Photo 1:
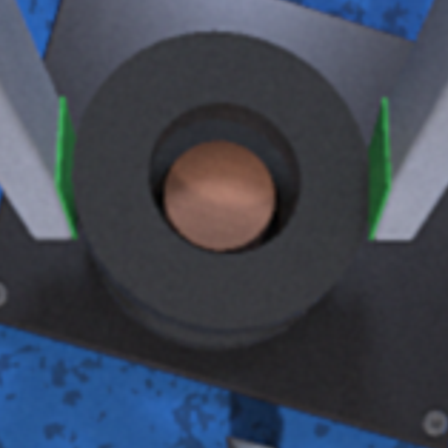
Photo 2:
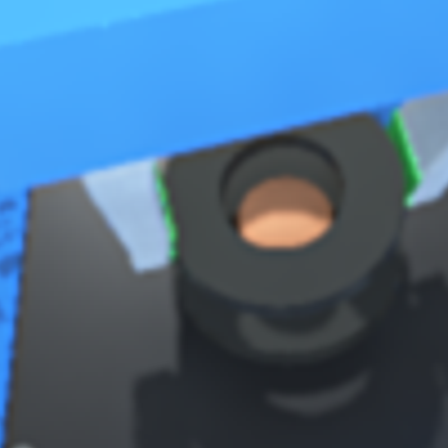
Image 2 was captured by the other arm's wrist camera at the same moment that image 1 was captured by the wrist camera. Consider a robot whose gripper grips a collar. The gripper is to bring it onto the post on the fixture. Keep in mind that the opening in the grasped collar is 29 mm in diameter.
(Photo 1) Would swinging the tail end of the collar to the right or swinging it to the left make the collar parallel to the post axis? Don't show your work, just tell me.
Left
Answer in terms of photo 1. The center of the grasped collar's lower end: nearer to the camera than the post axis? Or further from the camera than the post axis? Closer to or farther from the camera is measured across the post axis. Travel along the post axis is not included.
Nearer
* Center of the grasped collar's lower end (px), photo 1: [221, 192]
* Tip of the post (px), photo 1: [219, 195]
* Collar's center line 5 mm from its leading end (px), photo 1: [224, 181]
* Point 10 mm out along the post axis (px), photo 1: [222, 175]
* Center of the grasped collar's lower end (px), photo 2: [283, 202]
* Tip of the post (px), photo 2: [285, 218]
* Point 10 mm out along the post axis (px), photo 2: [285, 197]
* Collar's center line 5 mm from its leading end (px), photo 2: [282, 192]
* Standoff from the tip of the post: 5.3 mm
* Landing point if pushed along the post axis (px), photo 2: [284, 213]
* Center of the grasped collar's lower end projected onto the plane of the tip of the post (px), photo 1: [219, 201]
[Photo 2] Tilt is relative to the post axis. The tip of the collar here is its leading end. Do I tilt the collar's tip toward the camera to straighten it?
Yes.
